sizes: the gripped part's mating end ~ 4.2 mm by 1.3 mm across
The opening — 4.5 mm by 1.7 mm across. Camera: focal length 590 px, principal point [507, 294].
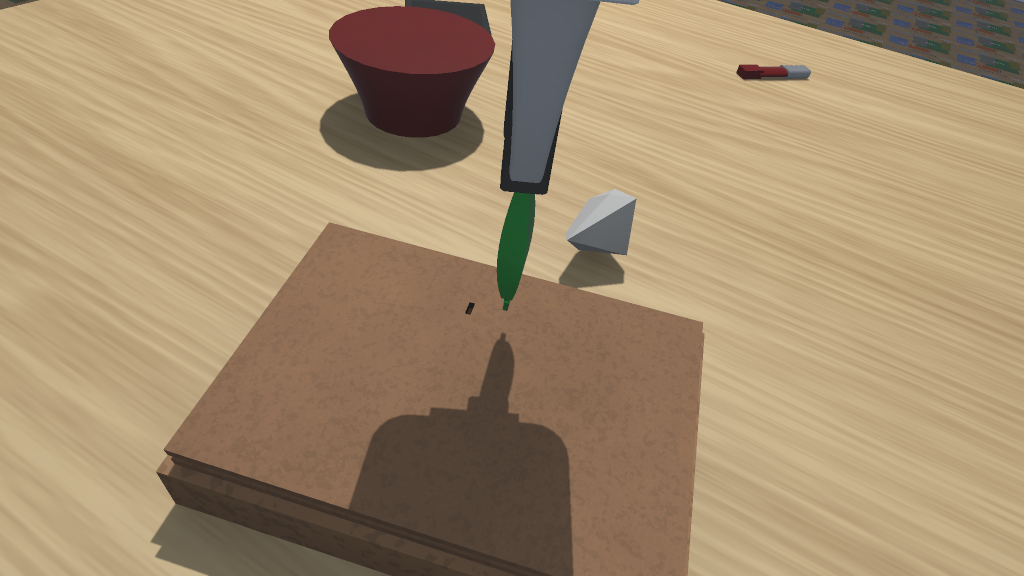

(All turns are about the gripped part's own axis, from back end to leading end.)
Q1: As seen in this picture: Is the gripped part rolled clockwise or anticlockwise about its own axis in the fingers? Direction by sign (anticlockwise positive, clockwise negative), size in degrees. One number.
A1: -11
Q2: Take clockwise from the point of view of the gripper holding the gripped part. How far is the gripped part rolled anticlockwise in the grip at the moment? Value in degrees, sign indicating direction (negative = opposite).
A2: -11
